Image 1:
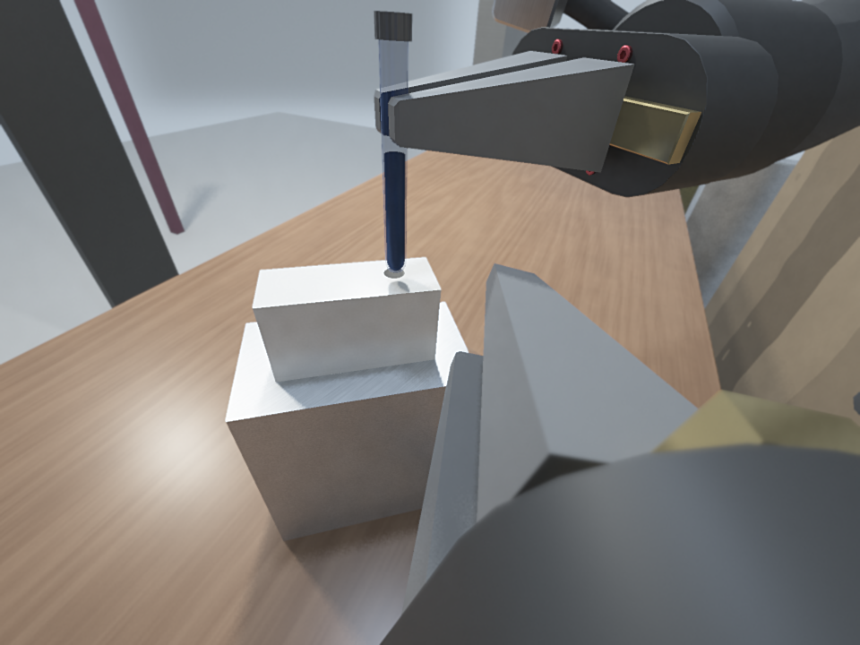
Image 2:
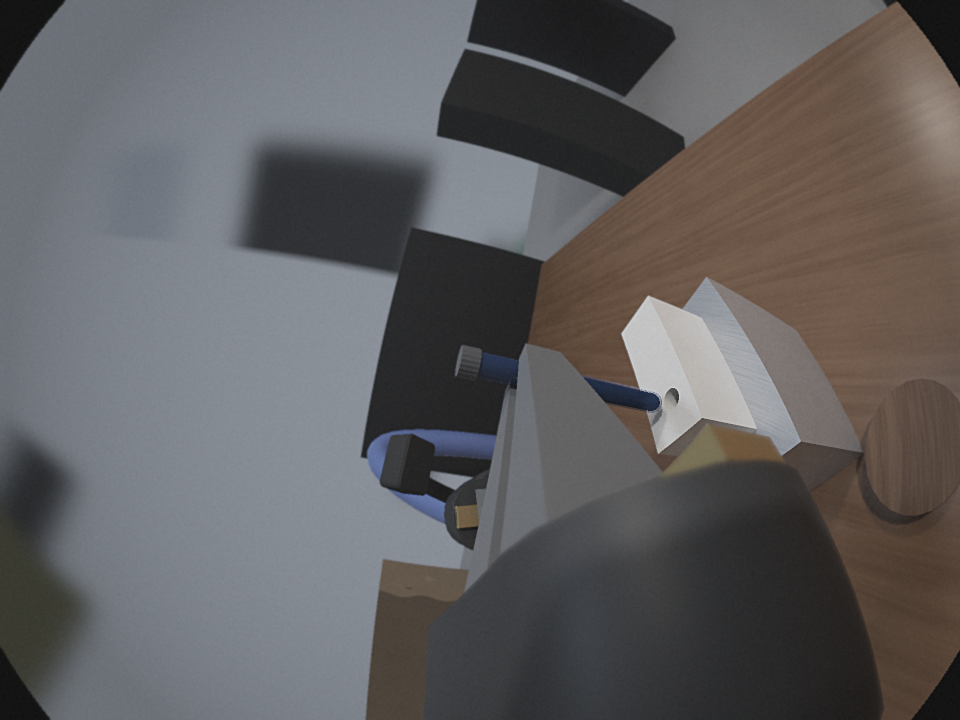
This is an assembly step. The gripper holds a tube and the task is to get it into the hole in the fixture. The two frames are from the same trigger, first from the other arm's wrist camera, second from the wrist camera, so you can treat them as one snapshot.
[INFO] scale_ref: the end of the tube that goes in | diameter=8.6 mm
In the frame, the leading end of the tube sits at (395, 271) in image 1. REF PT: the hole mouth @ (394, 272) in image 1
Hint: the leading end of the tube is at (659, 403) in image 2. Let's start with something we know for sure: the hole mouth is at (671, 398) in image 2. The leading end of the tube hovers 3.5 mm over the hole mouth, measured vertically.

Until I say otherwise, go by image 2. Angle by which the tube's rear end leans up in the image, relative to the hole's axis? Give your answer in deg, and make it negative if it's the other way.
0.1
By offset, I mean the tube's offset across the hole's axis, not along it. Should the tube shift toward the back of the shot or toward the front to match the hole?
Toward the front
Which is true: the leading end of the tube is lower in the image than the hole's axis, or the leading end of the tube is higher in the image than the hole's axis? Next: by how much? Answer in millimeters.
Lower, 3.1 mm
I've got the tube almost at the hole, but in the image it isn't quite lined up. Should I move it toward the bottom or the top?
top
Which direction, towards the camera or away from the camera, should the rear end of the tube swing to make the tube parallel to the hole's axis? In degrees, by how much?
Away, 0.1°
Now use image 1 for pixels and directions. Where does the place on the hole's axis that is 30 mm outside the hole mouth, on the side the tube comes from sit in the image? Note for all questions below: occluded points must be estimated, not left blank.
(393, 205)
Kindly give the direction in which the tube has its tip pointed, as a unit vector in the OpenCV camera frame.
[-0.05, 0.78, 0.62]
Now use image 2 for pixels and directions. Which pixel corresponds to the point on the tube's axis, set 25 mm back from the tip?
(611, 393)
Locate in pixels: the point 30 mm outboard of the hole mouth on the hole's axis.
(613, 385)
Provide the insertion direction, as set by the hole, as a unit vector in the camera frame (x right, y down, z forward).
[0.96, 0.20, 0.18]
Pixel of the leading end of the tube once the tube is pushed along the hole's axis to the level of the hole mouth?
(665, 405)
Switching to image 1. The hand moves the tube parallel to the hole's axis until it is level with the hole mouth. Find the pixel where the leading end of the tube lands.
(395, 278)
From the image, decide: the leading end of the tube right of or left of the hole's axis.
Right
